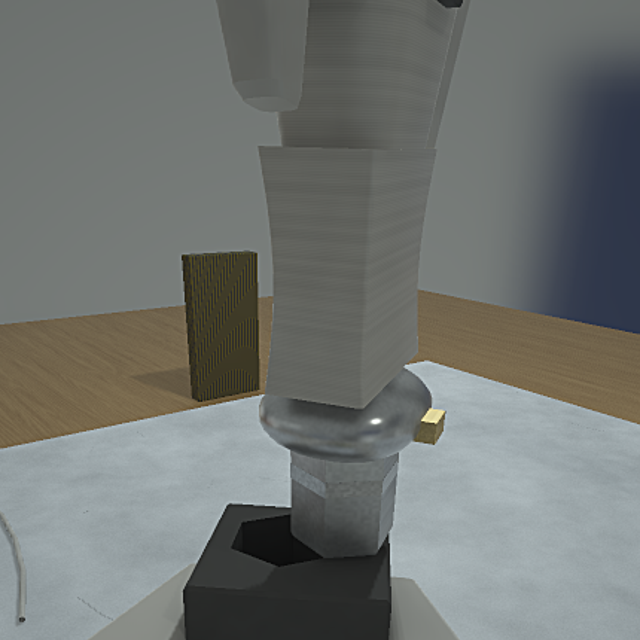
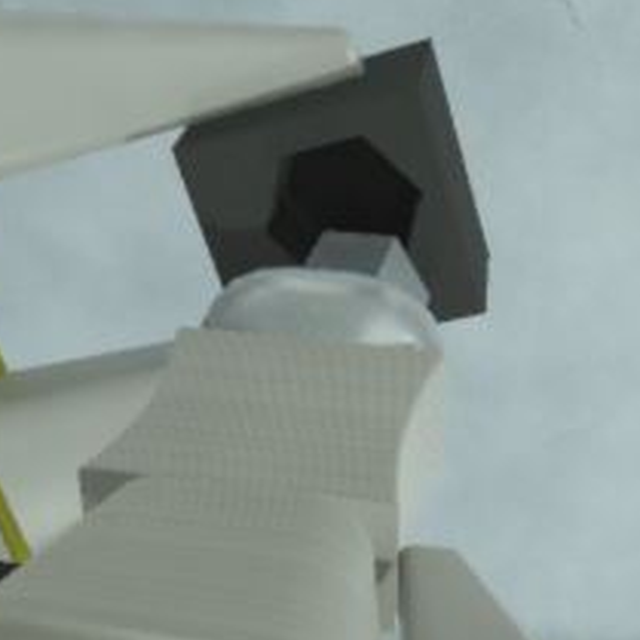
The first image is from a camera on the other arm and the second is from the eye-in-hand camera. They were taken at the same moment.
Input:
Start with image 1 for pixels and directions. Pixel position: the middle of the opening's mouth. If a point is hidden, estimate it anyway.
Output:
x=287, y=538

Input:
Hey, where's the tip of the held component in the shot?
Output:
x=342, y=533

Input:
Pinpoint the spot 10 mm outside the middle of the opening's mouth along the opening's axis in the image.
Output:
x=288, y=488

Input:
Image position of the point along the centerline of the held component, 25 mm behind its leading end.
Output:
x=347, y=403

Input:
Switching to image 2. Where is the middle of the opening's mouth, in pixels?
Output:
x=342, y=212

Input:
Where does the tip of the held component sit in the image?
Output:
x=360, y=287

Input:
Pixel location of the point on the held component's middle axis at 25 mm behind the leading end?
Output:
x=319, y=374

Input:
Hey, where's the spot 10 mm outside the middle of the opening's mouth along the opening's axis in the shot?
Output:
x=333, y=241

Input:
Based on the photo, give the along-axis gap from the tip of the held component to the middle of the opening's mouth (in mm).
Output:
1.9

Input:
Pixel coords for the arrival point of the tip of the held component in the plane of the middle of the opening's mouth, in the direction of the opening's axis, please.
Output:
x=362, y=281

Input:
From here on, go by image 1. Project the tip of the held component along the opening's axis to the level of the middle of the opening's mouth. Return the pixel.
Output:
x=341, y=542

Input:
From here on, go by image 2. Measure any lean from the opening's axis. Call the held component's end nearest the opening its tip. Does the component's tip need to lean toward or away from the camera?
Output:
It needs to lean away from the camera.

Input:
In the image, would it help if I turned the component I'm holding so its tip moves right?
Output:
No

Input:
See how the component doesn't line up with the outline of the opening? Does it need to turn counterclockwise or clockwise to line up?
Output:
counterclockwise

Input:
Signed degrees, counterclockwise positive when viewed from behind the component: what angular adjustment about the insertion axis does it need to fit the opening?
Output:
+17

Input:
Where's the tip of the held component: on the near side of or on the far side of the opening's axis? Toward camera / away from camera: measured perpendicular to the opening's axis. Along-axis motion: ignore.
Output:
Far side

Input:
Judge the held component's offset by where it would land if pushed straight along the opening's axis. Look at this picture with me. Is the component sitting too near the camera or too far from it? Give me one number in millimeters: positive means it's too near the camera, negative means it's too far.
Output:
-8.8 mm

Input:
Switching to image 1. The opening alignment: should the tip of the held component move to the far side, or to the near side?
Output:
Far side
